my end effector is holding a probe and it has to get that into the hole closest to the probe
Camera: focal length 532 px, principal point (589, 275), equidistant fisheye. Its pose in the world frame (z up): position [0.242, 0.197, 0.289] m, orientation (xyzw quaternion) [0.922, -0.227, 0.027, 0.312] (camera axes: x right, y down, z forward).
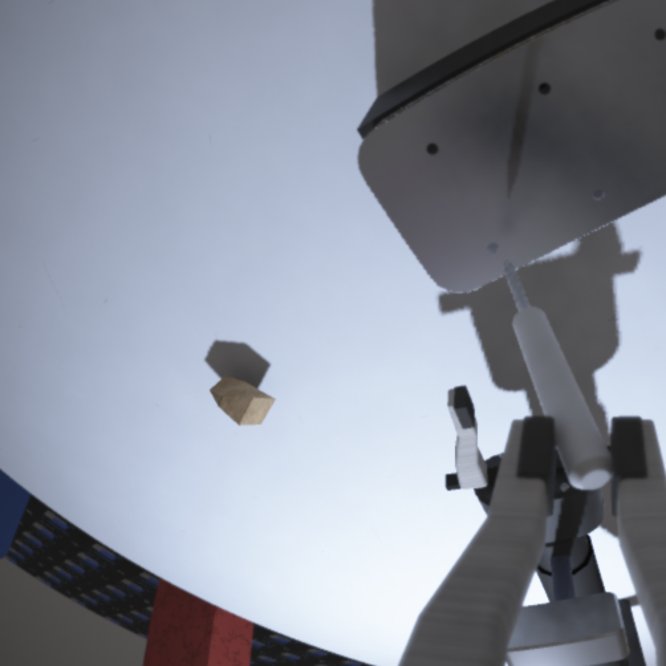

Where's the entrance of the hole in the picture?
(493, 248)
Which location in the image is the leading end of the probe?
(505, 260)
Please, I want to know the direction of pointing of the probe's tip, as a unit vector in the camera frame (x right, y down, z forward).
[-0.30, -0.46, 0.84]
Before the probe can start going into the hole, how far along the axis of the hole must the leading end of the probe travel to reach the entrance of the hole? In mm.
11.5 mm
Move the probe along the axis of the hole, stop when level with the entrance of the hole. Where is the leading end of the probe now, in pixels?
(505, 246)
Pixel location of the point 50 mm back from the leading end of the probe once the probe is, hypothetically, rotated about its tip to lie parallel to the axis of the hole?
(507, 339)
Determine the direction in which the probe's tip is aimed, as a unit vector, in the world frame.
[-0.15, -0.05, -0.99]
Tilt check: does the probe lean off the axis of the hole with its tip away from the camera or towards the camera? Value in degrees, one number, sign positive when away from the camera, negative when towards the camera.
0.9
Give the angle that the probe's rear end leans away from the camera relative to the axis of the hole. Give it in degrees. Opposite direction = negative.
-0.9
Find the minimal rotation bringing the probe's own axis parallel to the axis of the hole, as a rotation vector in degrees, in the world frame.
[-4, -8, 1]
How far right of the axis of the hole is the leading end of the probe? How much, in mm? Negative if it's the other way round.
4.7
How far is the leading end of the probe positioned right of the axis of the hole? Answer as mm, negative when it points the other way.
4.7
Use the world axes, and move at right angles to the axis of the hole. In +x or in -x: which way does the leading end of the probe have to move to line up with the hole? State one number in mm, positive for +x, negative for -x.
-4.3
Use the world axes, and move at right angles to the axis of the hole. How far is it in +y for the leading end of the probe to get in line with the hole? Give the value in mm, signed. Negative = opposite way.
1.8
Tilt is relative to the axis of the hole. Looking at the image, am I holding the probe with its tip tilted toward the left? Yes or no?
Yes
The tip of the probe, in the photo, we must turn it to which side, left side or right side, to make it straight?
right
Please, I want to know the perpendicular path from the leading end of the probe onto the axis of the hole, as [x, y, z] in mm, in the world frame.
[-4.3, 1.8, -0.2]
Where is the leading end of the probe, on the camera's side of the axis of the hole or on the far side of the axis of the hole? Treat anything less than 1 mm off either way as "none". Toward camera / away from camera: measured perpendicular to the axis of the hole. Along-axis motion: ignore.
none
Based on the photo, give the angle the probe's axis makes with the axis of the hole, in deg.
9.4°
